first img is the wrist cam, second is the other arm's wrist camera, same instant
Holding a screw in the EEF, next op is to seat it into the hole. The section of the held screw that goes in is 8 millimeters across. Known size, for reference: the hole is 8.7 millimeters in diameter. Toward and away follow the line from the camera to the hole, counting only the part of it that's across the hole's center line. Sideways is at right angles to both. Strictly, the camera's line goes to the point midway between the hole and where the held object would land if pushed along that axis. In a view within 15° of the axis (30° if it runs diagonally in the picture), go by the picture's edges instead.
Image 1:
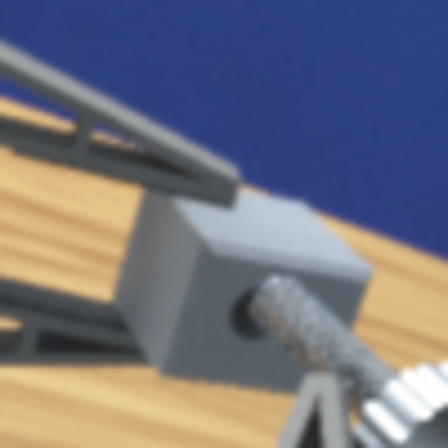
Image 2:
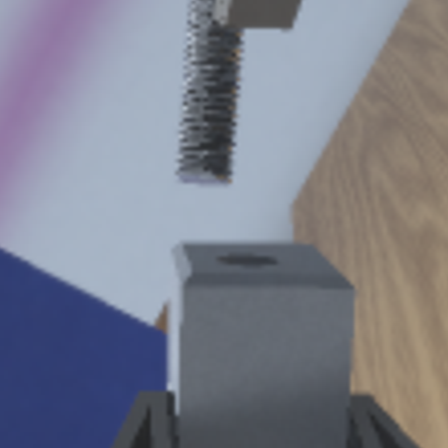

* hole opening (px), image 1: (257, 314)
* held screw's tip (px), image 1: (275, 300)
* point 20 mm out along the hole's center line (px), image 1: (305, 372)
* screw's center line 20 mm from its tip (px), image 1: (353, 374)
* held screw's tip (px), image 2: (203, 181)
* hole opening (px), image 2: (247, 260)
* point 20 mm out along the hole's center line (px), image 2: (251, 114)
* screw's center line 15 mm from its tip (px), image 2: (212, 71)
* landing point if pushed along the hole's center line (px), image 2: (201, 264)
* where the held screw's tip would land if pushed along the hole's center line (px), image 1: (249, 270)

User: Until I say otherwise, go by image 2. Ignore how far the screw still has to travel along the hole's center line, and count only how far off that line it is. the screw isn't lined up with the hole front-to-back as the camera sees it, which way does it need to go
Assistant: back, away from the camera

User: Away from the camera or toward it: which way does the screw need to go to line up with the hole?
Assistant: away

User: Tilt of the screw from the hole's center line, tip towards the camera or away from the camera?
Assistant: towards

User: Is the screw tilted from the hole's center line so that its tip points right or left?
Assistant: left

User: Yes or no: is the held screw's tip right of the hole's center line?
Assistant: no

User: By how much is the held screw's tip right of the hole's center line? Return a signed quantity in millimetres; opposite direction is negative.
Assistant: -6.2

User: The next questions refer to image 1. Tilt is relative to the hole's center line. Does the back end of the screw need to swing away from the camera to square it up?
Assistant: No

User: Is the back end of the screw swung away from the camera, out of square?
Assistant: Yes

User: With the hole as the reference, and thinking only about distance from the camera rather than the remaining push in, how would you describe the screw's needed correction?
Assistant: Further from the camera

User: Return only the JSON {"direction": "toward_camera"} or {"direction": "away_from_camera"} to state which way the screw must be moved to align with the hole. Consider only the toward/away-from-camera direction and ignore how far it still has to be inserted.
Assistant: {"direction": "away_from_camera"}
